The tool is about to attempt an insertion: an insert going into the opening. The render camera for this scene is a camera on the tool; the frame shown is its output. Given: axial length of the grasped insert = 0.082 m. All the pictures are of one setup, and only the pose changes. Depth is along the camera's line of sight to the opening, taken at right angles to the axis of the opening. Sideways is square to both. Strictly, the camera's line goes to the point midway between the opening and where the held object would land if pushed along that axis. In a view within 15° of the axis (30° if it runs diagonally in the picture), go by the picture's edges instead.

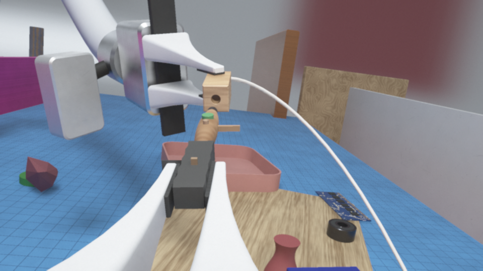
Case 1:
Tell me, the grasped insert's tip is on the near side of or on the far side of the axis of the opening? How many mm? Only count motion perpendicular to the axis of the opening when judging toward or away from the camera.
0.0 mm

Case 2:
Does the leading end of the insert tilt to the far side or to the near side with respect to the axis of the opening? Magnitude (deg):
0°

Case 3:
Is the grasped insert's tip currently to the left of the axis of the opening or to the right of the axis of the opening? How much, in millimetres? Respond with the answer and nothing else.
0.0 mm
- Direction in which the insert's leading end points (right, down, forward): [0.01, -0.38, 0.93]
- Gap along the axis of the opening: 20.1 mm

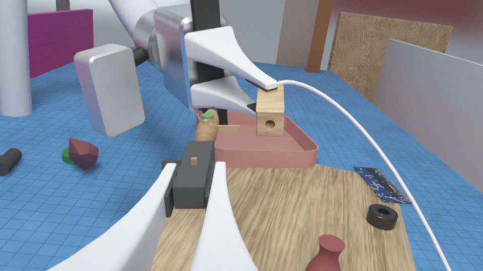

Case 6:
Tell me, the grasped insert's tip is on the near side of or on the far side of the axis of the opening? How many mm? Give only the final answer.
Near side, 3.9 mm

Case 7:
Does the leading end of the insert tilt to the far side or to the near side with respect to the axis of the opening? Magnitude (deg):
Far side, 10°

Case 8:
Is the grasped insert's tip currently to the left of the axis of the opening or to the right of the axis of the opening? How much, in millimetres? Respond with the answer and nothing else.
Left, 30.0 mm
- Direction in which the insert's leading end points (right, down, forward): [0.01, -0.38, 0.93]
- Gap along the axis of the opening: 2.7 mm

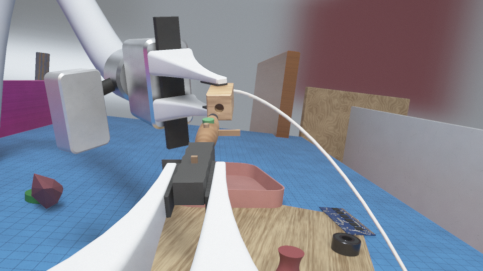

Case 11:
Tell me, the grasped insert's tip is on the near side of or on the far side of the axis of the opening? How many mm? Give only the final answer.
Near side, 1.2 mm

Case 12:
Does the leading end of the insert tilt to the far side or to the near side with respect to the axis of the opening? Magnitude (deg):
0°

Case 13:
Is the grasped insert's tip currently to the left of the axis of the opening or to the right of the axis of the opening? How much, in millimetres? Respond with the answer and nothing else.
Left, 1.5 mm
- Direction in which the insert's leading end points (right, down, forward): [0.02, -0.32, 0.95]
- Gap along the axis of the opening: 25.2 mm

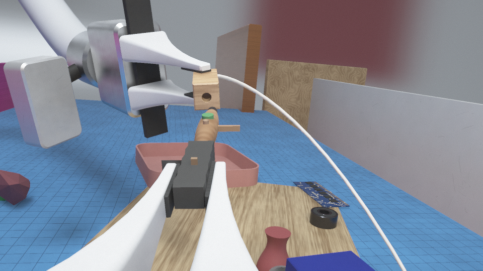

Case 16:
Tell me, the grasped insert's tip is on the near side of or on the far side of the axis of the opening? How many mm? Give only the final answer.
Far side, 1.1 mm

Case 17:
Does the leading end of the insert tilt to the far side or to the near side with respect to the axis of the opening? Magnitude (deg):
Far side, 1°

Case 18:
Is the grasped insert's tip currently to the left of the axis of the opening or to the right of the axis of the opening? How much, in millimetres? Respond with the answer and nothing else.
Right, 2.7 mm
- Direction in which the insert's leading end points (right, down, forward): [0.01, -0.38, 0.93]
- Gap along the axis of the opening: 20.1 mm

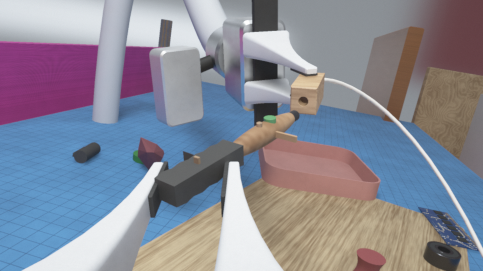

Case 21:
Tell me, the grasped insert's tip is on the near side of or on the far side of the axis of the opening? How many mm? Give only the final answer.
Near side, 2.5 mm

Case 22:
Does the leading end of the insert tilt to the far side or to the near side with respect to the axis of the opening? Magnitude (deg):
Near side, 9°
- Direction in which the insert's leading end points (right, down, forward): [0.60, -0.33, 0.73]
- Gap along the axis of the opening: 28.5 mm
